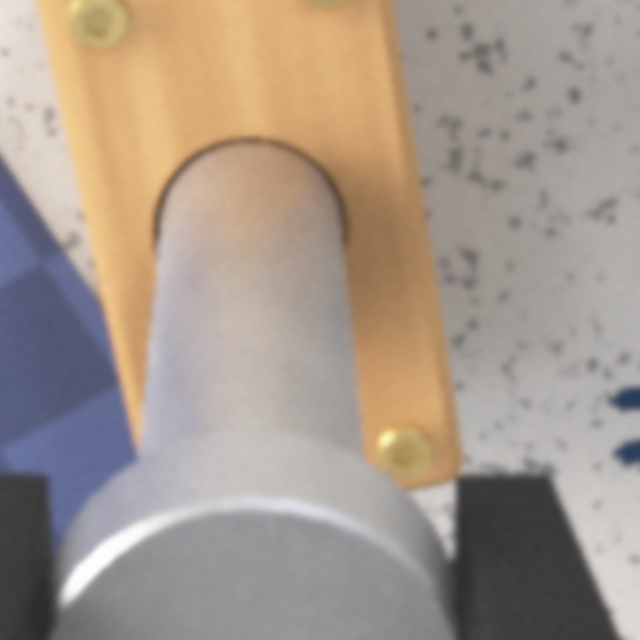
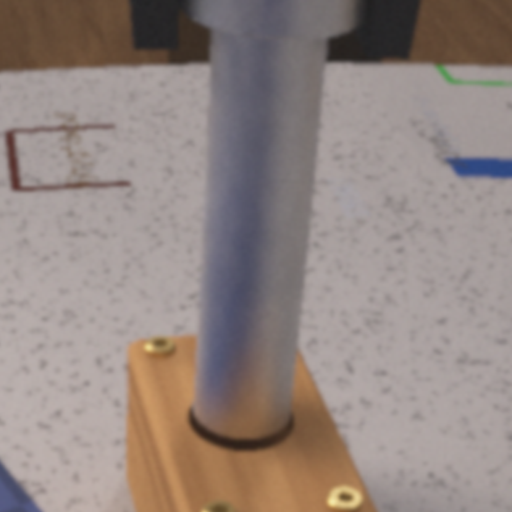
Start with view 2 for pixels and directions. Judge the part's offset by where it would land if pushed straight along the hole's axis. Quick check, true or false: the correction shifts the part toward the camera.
True
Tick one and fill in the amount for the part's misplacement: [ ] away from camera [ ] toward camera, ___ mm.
Away from camera, 1 mm
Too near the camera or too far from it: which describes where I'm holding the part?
Too far from it.
